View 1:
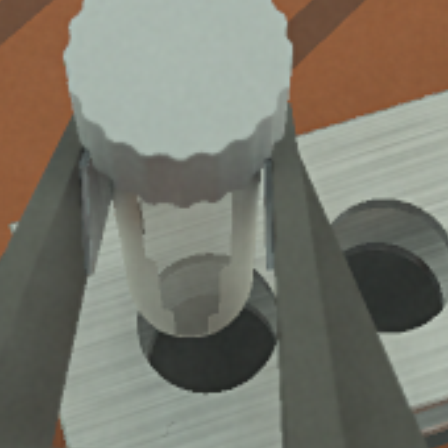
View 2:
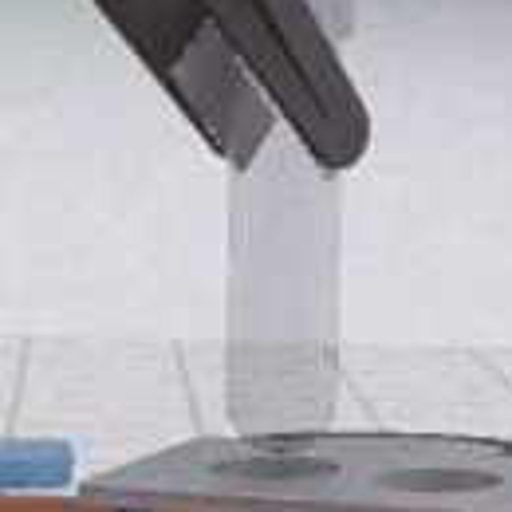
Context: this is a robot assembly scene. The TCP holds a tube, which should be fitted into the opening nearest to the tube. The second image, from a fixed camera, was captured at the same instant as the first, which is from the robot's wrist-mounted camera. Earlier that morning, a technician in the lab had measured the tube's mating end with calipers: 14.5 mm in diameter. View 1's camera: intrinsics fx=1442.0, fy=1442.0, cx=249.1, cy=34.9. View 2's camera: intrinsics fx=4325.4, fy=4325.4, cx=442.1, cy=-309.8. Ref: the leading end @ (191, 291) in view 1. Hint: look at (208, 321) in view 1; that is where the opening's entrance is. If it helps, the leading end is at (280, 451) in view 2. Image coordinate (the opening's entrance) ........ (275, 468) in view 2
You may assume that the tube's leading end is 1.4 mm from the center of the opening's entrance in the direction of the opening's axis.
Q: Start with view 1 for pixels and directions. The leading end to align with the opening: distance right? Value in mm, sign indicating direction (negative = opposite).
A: 1.5

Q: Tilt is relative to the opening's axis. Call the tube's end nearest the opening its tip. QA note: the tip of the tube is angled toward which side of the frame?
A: Left

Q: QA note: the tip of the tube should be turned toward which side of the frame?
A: Right

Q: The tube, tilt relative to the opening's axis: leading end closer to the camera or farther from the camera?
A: Farther

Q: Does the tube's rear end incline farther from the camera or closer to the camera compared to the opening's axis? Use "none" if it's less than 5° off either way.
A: none

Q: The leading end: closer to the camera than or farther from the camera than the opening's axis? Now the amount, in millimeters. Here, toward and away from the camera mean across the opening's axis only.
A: 3.6 mm farther

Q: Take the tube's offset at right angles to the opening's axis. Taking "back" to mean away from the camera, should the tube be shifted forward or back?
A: forward
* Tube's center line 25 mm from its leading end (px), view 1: (187, 222)
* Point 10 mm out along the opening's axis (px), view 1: (204, 296)
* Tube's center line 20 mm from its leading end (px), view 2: (282, 298)
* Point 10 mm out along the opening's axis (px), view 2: (275, 390)
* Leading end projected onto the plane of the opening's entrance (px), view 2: (280, 462)
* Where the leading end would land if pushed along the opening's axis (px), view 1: (191, 295)
